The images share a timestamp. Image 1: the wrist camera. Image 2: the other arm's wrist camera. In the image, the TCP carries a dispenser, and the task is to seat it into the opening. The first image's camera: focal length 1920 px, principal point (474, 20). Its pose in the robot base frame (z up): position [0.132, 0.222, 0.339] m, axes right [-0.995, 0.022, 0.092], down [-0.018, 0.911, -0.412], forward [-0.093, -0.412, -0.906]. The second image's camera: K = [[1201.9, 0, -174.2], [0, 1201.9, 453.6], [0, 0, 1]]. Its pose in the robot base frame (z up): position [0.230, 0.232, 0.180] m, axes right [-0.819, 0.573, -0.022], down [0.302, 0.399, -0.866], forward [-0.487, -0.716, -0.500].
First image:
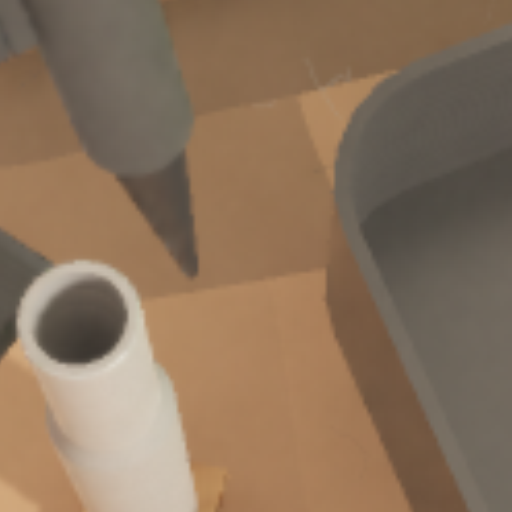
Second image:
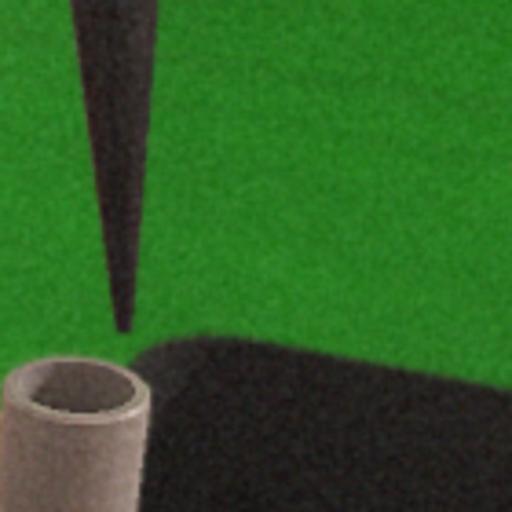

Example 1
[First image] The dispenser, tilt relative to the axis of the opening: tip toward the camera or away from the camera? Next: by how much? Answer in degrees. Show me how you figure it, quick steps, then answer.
Tip at (191, 271)
50 mm back along its center line: (113, 64)
If it were straight, that would be at (167, 104)
The difference has a component of 52.8 px away from the camera
At about 10.39 px/mm, that's 52.8 / 10.39 = 5.1 mm
Its back end leans asin(5.1 / 50) = 6° that way, so its tip points toward the camera
=> 6° toward

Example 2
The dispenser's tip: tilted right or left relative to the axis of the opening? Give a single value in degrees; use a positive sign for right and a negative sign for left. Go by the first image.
4

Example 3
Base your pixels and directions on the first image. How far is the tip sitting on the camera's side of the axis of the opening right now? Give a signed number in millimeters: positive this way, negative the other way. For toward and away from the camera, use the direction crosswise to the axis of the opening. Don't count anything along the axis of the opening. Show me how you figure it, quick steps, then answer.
The first image: tip at (191, 271), opening at (79, 318)
The second image: tip at (124, 331), opening at (76, 386)
Let g be the gap along the axis, d the offset away from the first image's camera, and s the offset to the right in the first image
s ≈ 13.1 mm
In the first image it looks 0.6 mm out along the axis: 0.29 g + 0.95 d - 0.1 s = 0.6
In the second image it looks 5.9 mm out along the axis: 0.9 g + 0.2 d + 0.4 s = 5.9
Solving: g = 0.3 mm, d = 1.9 mm
=> -1.9

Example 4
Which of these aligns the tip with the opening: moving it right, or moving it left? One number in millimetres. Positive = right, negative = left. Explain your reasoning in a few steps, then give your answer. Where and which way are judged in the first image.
Tip at (191, 271), opening at (79, 318)
Gap along the axis ≈ 0.3 mm
Pushed straight in, it lands at (191, 271)
Its miss has a component of 119.9 px right
Scale that way ≈ 9.18 px/mm
Offset = 119.9 / 9.18 = 13.1 mm
=> -13.1
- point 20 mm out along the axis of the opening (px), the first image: (60, 264)
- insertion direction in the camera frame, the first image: [-0.09, 0.41, 0.91]
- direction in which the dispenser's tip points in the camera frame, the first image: [0.01, 0.48, 0.88]
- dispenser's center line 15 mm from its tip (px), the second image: (120, 186)
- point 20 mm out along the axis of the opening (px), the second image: (95, 174)
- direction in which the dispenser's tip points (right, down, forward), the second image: [0.15, 0.86, 0.49]
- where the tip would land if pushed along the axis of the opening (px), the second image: (123, 334)

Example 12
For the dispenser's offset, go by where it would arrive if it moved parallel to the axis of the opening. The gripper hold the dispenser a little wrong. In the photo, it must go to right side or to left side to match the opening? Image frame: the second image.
Left side

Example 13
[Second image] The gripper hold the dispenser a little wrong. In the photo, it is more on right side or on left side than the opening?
Right side
